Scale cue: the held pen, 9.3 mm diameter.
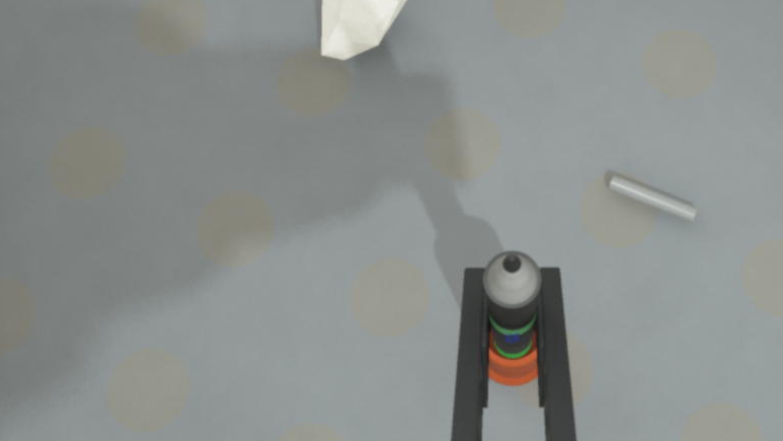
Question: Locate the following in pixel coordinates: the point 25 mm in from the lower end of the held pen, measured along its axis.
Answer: (512, 325)
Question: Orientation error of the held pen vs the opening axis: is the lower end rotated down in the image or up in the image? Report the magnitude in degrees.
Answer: 0°
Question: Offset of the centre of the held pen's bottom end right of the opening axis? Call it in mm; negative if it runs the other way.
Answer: 0
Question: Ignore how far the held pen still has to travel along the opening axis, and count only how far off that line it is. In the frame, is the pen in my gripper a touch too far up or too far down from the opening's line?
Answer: down
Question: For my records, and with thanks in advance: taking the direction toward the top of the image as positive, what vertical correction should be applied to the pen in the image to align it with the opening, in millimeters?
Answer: +3 mm
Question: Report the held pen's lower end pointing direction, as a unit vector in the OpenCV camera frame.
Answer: [0.01, 0.29, 0.96]
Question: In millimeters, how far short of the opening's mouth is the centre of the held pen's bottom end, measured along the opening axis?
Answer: Hard to tell when looking along the axis: probably 0 to 24 mm. A look from the side would settle it.
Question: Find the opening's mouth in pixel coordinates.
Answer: (512, 329)
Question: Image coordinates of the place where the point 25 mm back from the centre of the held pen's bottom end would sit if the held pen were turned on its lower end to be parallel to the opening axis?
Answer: (512, 325)
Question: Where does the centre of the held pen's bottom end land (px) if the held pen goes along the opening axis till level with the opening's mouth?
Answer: (512, 342)
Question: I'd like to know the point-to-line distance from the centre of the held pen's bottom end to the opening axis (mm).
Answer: 3
